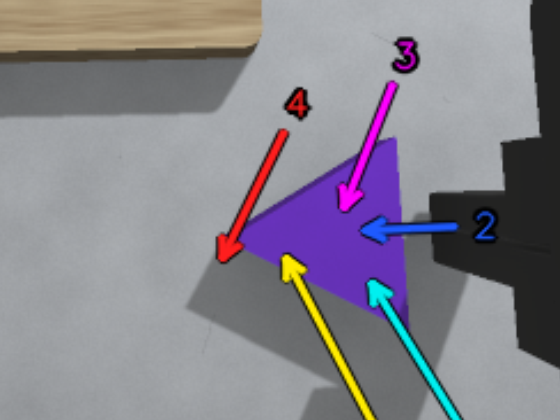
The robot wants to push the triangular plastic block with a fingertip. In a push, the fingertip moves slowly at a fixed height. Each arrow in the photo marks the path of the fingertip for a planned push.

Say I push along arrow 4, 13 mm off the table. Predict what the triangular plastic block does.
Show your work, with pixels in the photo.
The push goes from [283, 133] to [222, 258].
In the photo, it goes mostly down.
The center of mass is at [336, 233].
The push's line passes left of the center of mass.
Pushing down, left of the center of mass, turns it counterclockwise.
Answer: It slides, and turns counterclockwise by about 25° (seen from above).
